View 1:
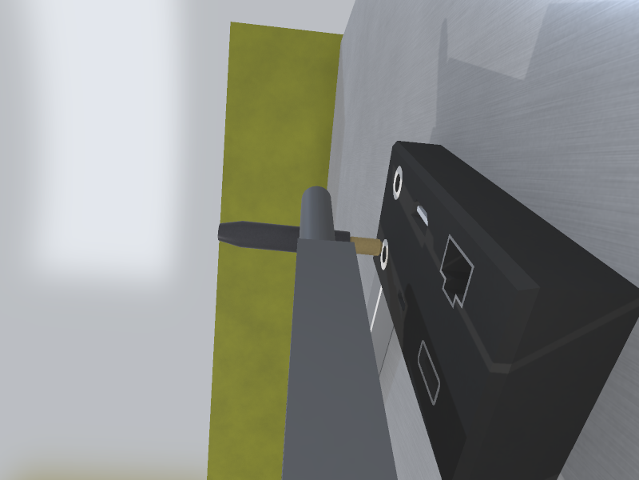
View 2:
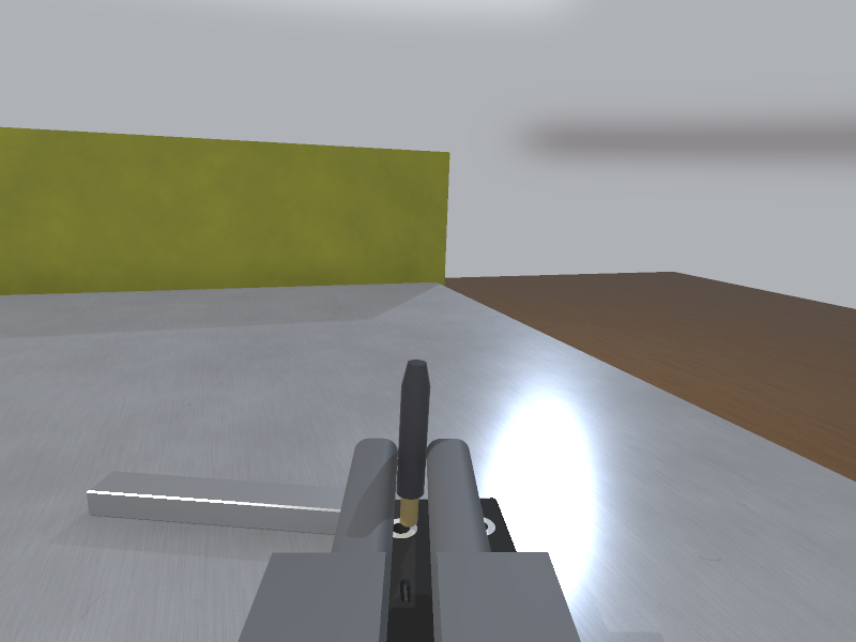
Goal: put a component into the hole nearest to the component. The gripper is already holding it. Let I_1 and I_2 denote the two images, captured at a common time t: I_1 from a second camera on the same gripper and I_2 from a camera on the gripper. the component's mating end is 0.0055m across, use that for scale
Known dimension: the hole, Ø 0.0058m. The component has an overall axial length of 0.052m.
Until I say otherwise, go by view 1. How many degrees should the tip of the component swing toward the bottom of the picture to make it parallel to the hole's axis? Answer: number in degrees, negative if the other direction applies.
-1.0
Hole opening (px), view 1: [384, 254]
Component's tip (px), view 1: [380, 247]
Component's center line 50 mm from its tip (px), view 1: [227, 232]
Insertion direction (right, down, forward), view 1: [0.99, 0.08, 0.07]
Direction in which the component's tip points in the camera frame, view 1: [0.99, 0.10, 0.08]
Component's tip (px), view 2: [408, 523]
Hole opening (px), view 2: [400, 528]
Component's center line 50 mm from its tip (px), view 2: [416, 370]
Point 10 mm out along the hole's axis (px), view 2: [401, 499]
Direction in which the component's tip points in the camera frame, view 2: [-0.06, 0.97, 0.24]
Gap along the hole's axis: 1.5 mm
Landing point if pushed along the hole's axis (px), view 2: [408, 528]
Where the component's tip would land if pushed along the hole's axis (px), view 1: [385, 248]
